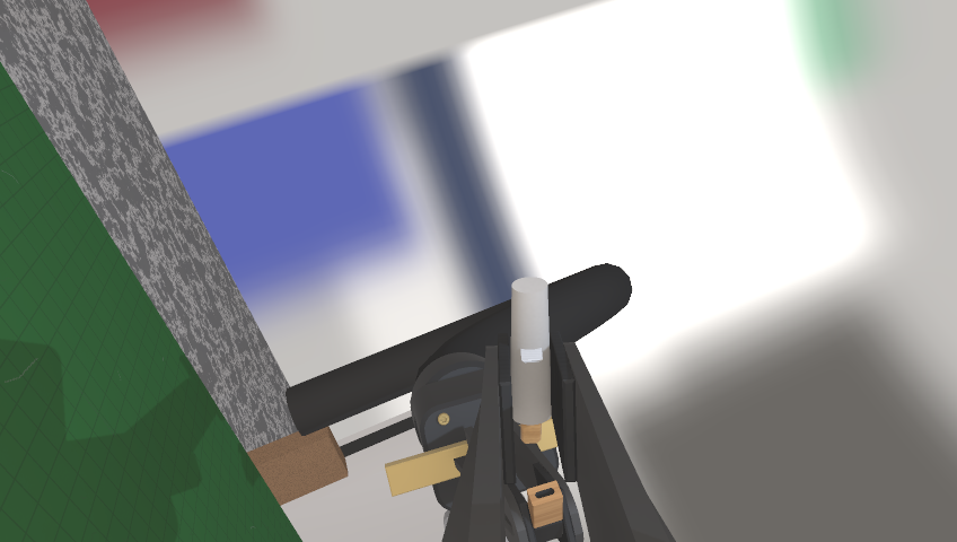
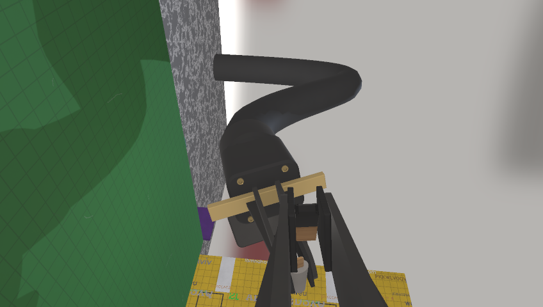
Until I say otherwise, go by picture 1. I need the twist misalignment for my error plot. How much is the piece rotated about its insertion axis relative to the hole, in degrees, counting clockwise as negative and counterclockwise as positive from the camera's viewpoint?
-15°

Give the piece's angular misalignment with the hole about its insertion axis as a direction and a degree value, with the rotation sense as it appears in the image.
clockwise 15 deg

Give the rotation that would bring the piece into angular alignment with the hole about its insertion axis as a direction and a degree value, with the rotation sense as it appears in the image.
anticlockwise 15 deg

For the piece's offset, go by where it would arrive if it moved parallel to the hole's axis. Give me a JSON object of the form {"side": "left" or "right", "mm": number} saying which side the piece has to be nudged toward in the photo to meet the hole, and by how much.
{"side": "right", "mm": 3.1}

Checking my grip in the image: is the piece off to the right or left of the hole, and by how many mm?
Left, 3.1 mm

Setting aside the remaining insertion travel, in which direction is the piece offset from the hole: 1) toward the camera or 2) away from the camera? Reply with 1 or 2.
2
